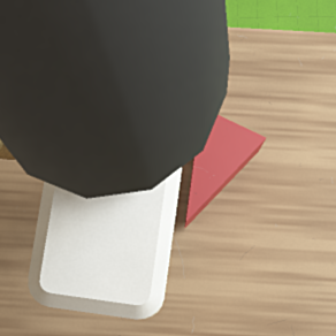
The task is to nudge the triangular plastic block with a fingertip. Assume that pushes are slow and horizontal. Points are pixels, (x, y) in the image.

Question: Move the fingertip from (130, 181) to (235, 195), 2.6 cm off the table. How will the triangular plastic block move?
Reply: It slides, and turns counterclockwise by about 60° (seen from above).
